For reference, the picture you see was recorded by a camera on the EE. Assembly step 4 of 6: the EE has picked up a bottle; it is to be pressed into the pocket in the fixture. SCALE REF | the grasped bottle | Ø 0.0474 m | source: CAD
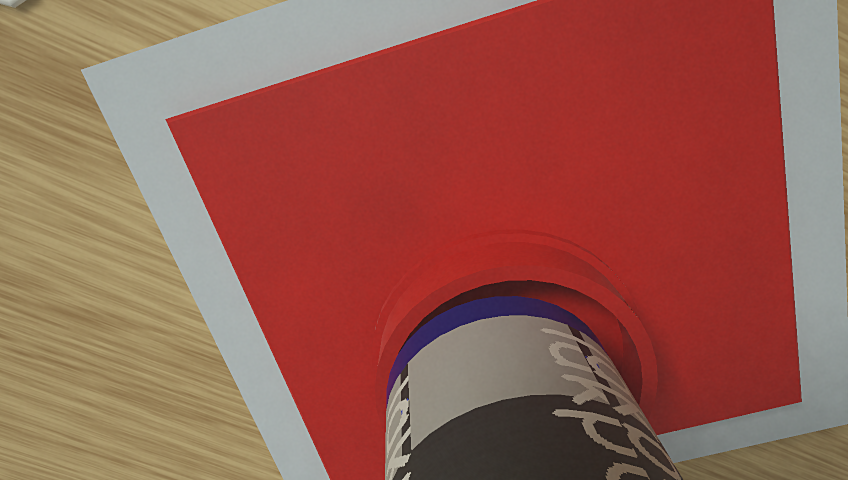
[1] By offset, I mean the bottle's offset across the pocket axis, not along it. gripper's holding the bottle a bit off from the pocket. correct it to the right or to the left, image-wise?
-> to the right

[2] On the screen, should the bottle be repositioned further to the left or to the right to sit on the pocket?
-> It should be repositioned further to the right.

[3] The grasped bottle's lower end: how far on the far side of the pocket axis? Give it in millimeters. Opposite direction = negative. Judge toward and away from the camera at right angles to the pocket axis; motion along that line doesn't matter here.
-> -4.9

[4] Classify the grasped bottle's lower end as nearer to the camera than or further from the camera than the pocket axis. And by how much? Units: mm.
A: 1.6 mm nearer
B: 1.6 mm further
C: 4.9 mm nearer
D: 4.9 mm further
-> C

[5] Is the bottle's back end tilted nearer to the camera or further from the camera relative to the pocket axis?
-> further

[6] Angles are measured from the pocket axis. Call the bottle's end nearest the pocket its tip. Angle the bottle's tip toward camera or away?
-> away

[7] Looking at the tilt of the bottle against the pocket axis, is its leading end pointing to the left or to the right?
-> left

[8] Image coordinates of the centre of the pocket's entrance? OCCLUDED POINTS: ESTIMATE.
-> (515, 394)

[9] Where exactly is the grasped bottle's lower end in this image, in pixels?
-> (496, 387)

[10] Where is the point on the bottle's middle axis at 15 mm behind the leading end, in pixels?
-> (510, 438)

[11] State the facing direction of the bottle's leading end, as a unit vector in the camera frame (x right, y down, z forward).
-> [-0.05, -0.41, 0.91]

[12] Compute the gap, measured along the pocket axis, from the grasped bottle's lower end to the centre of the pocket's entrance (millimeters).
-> 2.9

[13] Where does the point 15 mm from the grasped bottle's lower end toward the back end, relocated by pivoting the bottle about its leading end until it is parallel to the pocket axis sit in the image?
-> (506, 434)

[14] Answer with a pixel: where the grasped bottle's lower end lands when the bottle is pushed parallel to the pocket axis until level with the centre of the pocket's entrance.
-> (495, 379)
